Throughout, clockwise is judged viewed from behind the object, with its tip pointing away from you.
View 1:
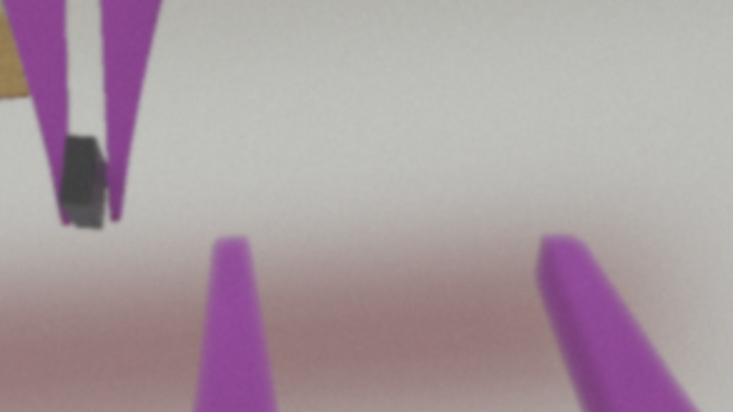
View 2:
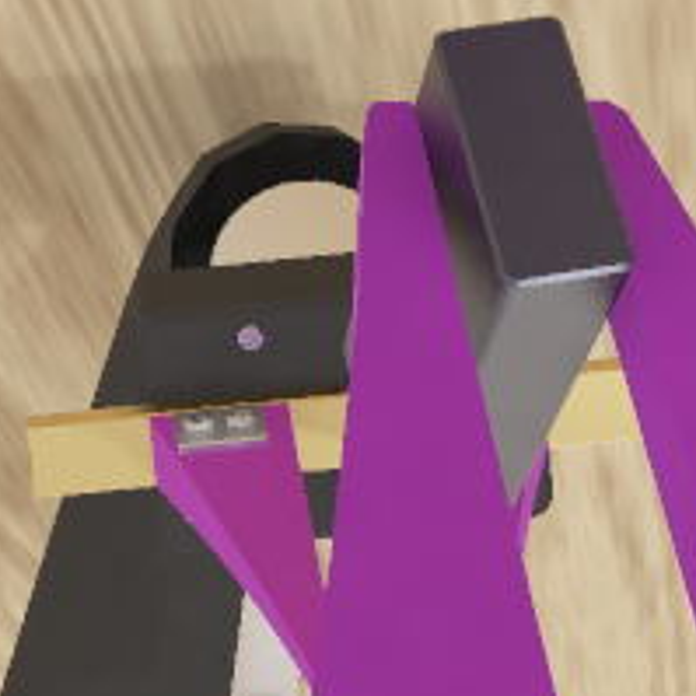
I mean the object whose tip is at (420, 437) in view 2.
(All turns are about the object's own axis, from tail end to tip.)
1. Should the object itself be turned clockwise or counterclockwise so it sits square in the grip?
Clockwise
